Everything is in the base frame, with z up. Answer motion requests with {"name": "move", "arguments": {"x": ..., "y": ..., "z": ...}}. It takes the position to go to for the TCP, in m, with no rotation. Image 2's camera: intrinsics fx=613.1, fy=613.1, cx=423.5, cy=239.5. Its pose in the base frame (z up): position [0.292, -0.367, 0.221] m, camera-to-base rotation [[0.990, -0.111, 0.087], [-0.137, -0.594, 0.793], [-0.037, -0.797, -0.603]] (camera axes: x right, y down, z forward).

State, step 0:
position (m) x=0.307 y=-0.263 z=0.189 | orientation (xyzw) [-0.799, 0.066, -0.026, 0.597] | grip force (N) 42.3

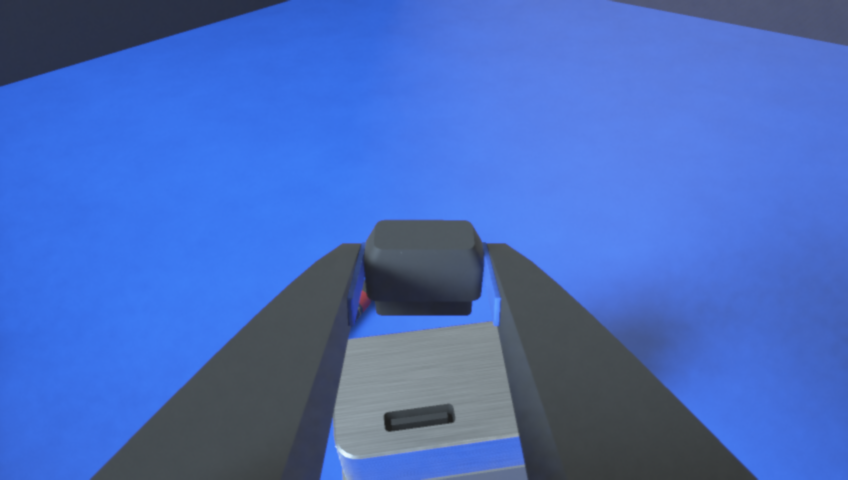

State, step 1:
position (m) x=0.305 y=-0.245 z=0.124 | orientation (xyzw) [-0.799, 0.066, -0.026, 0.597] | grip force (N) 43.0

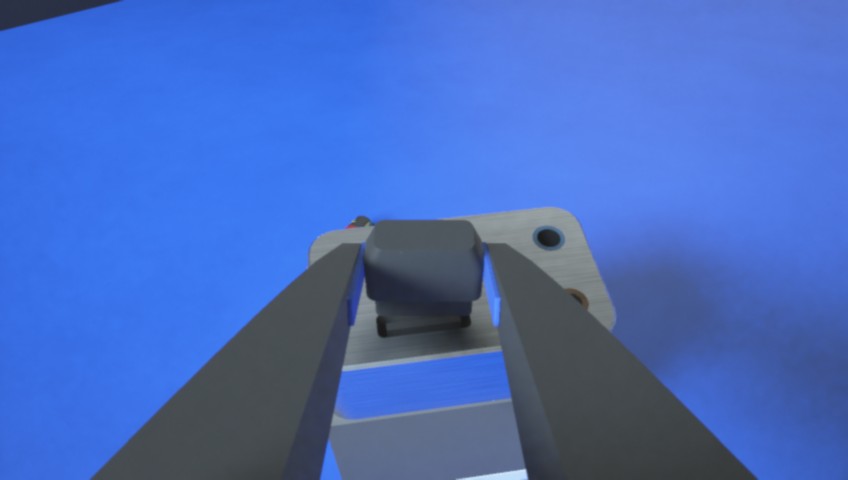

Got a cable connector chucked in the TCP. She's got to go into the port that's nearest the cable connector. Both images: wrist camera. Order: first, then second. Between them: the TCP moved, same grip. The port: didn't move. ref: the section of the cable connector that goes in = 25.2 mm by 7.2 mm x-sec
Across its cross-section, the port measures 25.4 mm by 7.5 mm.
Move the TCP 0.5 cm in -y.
{"name": "move", "arguments": {"x": 0.305, "y": -0.250, "z": 0.124}}

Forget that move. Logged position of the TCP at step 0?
x=0.307 y=-0.263 z=0.189

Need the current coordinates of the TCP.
x=0.305 y=-0.245 z=0.124

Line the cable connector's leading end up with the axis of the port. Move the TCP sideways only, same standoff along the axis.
{"name": "move", "arguments": {"x": 0.305, "y": -0.246, "z": 0.124}}
